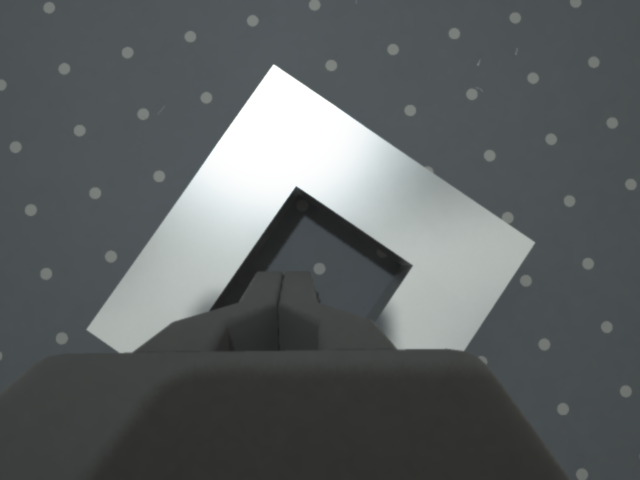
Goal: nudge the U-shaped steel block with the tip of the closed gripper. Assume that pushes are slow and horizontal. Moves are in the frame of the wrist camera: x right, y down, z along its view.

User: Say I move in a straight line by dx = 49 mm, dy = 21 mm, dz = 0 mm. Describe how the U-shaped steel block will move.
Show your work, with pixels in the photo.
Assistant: The push goes from [284, 305] to [433, 370].
In the photo, it goes mostly right.
The center of mass is at [324, 267].
The push's line passes below the center of mass.
Pushing right, below the center of mass, turns it counterclockwise.
Answer: It slides, and turns counterclockwise by about 25° (seen from above).
